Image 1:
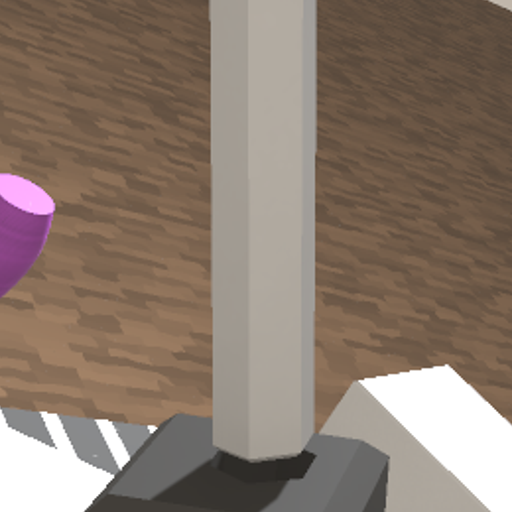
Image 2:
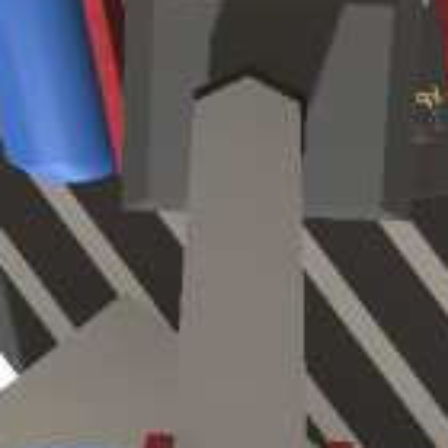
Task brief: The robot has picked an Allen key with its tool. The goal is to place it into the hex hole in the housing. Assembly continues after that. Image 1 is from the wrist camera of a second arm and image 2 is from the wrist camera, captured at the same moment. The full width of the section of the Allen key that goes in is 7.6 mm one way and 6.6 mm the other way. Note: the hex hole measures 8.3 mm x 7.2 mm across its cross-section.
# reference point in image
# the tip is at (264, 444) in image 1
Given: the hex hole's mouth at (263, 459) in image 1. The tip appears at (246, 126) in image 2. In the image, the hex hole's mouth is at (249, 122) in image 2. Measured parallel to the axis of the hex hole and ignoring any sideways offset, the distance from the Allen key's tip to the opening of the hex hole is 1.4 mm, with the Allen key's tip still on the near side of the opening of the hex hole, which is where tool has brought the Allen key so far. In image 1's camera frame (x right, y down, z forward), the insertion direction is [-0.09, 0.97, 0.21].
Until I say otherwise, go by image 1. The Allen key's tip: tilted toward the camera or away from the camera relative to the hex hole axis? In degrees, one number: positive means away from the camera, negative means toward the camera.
-2
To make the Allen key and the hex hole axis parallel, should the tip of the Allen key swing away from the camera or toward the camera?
away
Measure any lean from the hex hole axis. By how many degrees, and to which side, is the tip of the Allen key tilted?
3° to the right
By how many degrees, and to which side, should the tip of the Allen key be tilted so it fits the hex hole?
3° to the left
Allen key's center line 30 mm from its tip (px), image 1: (263, 42)
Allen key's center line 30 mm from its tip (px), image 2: (239, 405)
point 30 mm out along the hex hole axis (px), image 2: (207, 388)
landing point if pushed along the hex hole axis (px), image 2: (247, 115)
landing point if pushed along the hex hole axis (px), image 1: (262, 462)
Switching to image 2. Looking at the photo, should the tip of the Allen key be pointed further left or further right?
It should be pointed further right.
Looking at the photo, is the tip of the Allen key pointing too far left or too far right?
It's pointing too far left.
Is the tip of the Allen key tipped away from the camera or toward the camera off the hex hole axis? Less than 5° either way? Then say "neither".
neither
